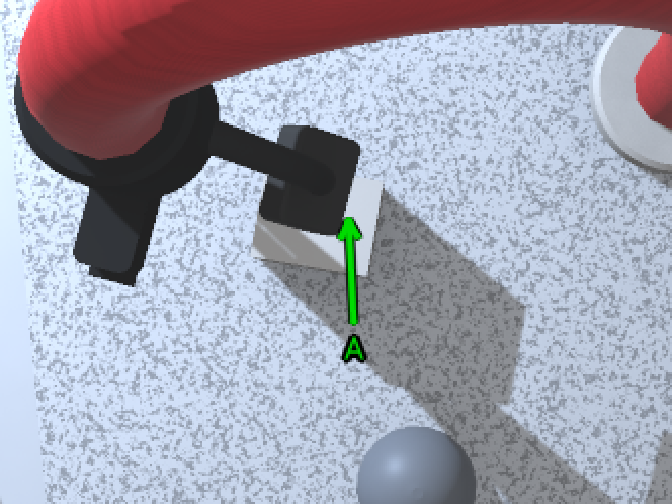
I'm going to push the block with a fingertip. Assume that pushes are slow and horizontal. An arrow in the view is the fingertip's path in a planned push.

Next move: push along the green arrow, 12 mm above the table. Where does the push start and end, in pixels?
From [353, 321] to [348, 220]

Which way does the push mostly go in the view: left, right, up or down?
up

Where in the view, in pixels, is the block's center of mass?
[319, 222]

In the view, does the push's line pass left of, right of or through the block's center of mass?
Right of it

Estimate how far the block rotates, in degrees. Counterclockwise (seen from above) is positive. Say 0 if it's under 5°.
40
